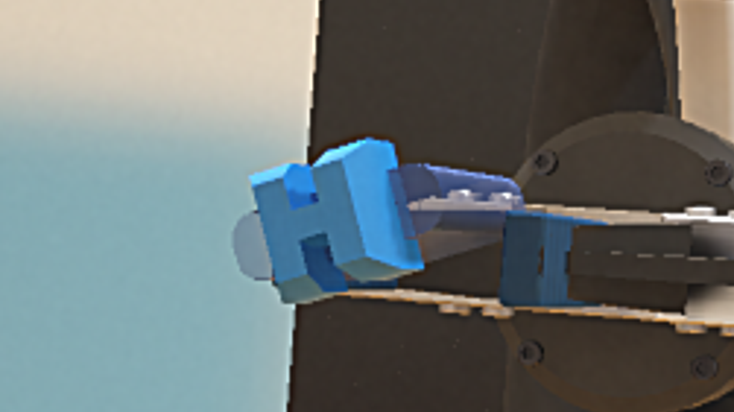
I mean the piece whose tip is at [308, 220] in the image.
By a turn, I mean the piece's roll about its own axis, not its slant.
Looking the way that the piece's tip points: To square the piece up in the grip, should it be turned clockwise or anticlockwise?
anticlockwise

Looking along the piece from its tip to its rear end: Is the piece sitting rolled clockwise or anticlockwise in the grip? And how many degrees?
anticlockwise, 20 deg

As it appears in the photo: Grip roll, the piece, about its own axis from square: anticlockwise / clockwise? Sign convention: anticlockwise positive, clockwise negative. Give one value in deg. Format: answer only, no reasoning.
+20

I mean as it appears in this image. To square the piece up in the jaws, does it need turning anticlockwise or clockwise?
clockwise

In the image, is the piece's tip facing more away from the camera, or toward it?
toward
